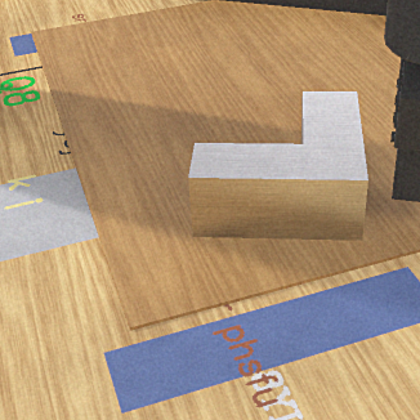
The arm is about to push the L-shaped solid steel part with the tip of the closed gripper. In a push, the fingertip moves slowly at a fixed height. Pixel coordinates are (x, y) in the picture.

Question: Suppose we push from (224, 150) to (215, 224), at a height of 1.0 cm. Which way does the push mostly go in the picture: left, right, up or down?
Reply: down

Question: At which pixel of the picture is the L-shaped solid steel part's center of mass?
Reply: (298, 173)

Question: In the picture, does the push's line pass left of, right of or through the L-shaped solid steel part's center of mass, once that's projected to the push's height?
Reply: Left of it

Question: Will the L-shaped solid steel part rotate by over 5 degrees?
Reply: Yes.
